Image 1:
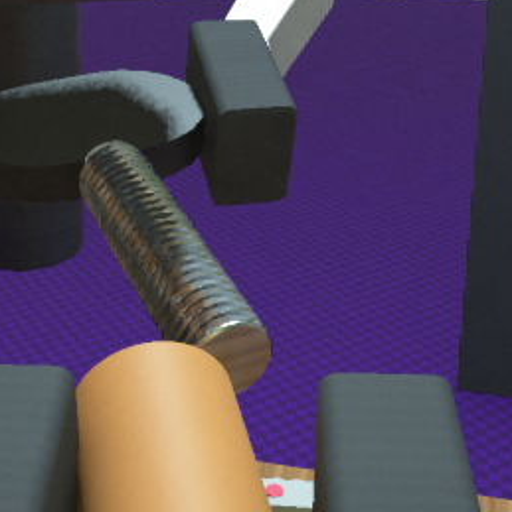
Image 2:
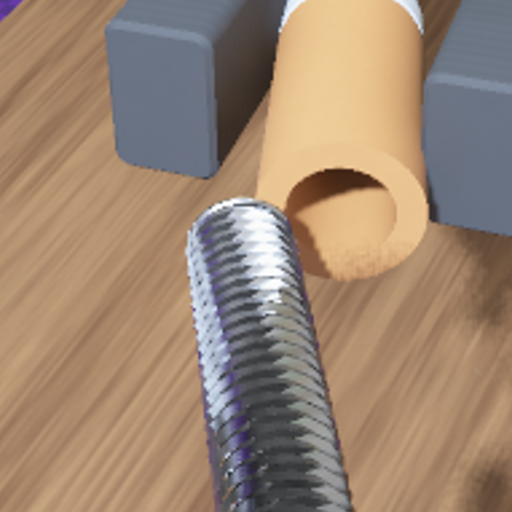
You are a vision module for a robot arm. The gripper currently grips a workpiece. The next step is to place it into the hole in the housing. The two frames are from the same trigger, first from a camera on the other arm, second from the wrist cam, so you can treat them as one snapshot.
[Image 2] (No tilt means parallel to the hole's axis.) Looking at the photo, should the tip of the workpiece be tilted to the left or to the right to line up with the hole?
To the right.
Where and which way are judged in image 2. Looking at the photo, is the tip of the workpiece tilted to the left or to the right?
To the left.
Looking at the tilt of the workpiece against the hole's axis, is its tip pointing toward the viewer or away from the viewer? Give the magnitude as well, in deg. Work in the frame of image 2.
3° away
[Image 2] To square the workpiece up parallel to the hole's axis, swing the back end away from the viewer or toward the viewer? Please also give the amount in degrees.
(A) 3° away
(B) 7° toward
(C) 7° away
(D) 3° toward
A
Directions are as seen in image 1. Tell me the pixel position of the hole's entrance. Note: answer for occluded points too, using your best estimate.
[151, 409]
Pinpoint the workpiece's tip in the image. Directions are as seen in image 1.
[231, 362]
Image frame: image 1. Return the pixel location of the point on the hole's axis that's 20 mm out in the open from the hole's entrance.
[120, 260]
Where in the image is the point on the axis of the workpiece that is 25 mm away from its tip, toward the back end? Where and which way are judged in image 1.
[131, 205]
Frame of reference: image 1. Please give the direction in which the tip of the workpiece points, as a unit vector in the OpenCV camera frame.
[0.40, 0.38, -0.83]
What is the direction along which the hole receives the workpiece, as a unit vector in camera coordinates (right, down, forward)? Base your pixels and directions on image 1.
[0.21, 0.38, -0.90]
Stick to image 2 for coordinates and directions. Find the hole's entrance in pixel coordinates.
[340, 213]
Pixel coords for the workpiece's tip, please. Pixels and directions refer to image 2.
[240, 238]
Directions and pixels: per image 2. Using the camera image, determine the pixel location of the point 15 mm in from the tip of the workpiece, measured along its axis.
[263, 381]
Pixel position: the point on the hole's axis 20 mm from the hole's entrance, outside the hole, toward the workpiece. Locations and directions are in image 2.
[328, 409]
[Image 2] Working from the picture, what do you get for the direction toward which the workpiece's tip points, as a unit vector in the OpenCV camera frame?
[-0.16, -0.53, 0.84]
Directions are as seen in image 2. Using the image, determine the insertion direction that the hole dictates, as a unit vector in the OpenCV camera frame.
[0.04, -0.55, 0.83]
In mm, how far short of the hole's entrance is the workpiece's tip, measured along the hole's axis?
4 mm
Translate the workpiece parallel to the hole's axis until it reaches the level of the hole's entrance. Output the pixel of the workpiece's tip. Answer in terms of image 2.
[244, 208]
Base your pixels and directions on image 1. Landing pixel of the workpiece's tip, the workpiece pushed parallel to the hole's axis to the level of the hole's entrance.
[241, 393]
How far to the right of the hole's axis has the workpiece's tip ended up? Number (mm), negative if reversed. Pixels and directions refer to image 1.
+7
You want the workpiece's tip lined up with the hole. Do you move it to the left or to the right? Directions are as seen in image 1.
left
